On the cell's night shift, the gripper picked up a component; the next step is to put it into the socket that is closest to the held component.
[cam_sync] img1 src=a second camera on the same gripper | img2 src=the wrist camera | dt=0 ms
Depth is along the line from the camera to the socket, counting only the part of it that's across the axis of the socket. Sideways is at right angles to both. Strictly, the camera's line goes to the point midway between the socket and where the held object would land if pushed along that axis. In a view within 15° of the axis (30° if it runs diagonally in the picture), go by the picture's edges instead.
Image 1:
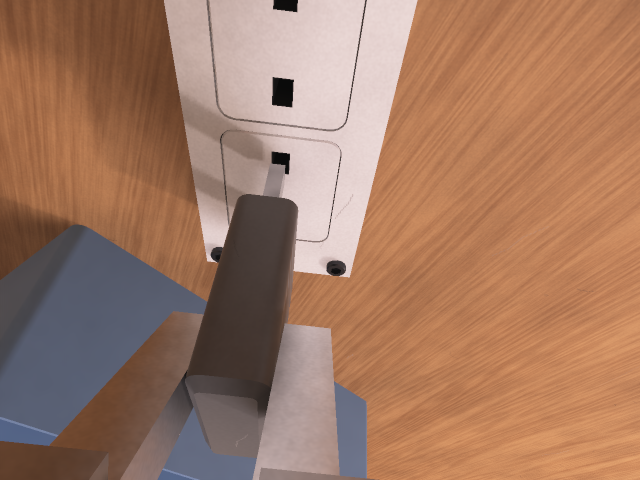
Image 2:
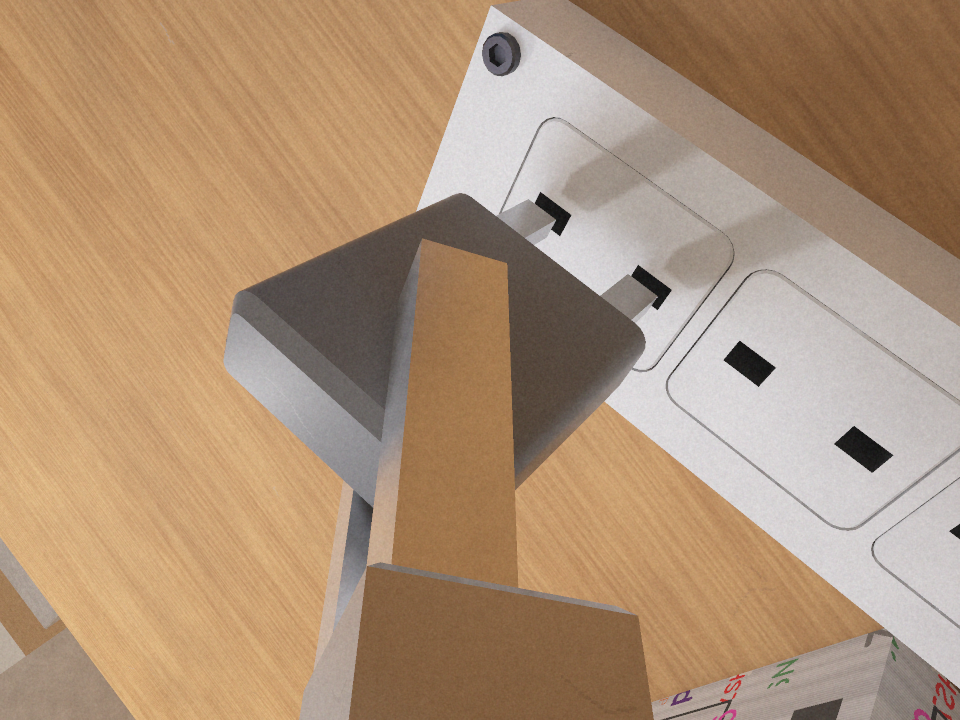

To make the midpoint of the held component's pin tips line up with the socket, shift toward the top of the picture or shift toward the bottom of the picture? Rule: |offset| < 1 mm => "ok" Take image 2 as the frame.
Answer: ok
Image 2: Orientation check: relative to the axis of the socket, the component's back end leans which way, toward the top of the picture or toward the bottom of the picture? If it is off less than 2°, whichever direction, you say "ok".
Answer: ok
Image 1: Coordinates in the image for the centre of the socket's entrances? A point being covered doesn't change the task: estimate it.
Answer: (279, 192)
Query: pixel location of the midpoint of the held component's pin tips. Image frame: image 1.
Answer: (277, 202)
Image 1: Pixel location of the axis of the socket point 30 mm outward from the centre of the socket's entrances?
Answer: (263, 274)
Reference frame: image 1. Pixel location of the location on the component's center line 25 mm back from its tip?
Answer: (263, 270)
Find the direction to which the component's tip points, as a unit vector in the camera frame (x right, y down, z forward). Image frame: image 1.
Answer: [0.07, -0.75, 0.66]
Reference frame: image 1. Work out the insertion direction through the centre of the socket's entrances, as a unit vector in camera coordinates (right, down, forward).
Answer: [0.07, -0.75, 0.66]
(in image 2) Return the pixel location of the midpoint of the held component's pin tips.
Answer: (587, 254)
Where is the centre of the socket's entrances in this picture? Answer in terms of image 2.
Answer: (598, 250)
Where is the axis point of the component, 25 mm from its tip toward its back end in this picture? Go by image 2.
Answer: (509, 308)
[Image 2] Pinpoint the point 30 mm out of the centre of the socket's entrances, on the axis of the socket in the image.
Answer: (505, 314)
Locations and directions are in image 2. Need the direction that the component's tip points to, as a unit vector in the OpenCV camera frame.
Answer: [0.57, -0.42, 0.71]
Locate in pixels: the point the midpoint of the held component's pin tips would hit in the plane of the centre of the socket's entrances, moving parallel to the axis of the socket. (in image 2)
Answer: (597, 247)
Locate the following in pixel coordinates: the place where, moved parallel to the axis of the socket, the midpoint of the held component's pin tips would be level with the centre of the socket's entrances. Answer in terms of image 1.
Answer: (278, 193)
